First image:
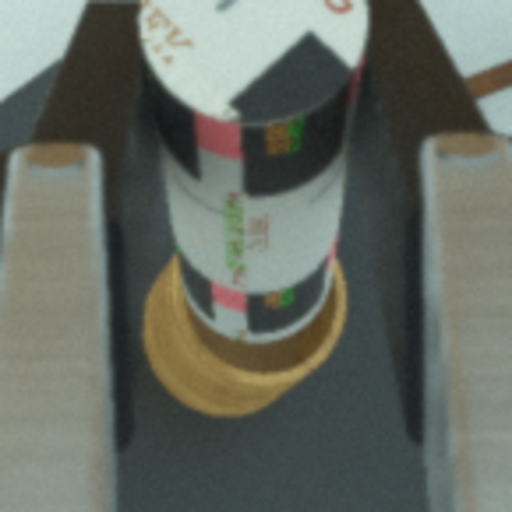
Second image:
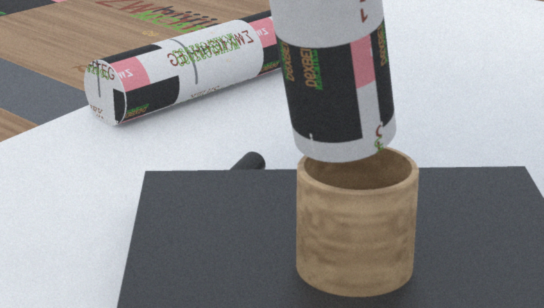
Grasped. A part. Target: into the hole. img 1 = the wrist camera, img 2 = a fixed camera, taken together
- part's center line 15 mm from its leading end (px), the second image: (335, 67)
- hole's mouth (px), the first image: (260, 291)
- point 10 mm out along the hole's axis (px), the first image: (278, 272)
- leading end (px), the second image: (344, 132)
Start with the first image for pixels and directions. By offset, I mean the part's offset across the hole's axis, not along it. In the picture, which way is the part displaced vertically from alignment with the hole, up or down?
Up
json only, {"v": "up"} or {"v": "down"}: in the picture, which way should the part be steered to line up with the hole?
{"v": "down"}
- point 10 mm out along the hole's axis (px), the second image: (359, 120)
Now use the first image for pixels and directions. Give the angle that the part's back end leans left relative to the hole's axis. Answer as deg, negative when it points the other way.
+14
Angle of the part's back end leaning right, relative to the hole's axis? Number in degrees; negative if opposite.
-14
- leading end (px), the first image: (255, 263)
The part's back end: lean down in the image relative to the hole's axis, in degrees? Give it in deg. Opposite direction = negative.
0
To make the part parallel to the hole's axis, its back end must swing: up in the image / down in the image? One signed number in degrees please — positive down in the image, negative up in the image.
0
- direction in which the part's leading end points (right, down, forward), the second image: [0.16, 0.81, 0.56]
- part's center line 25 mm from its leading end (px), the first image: (255, 207)
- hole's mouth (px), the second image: (357, 166)
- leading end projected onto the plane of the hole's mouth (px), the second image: (343, 167)
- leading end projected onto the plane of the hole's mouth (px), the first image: (242, 278)
